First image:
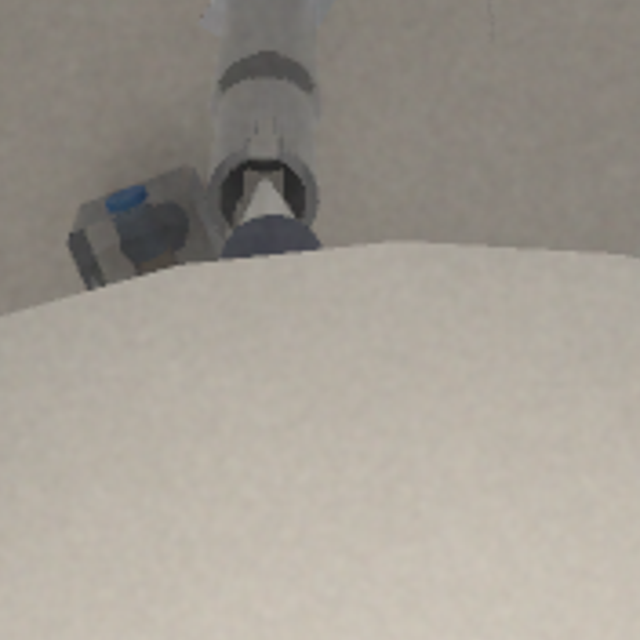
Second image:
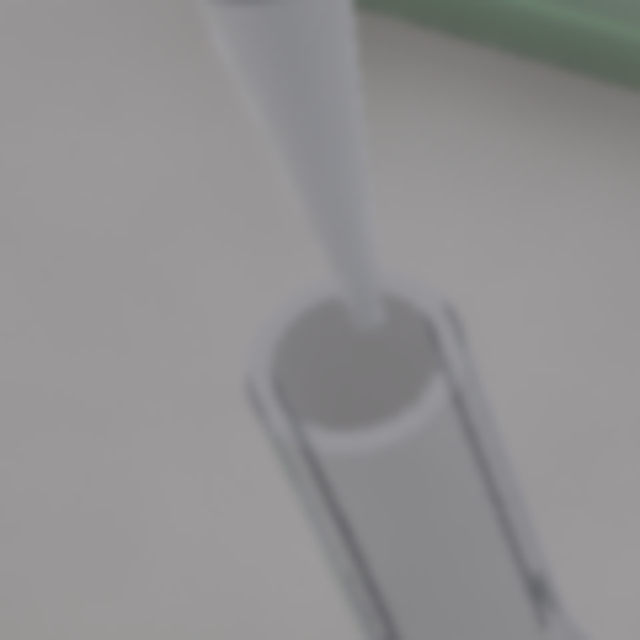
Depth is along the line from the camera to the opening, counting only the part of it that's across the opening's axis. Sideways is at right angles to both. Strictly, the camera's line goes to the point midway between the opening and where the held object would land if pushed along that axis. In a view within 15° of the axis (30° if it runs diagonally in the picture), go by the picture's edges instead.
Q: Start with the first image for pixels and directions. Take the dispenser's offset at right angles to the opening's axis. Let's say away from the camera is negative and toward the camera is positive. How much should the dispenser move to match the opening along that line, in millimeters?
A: -2.5 mm
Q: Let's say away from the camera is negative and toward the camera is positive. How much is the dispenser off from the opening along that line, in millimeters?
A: +2.5 mm
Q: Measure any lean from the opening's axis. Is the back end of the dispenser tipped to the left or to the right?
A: right
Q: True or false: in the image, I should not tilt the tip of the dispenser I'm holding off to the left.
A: True
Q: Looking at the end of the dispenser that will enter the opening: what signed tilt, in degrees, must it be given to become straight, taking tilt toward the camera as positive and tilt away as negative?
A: 4°
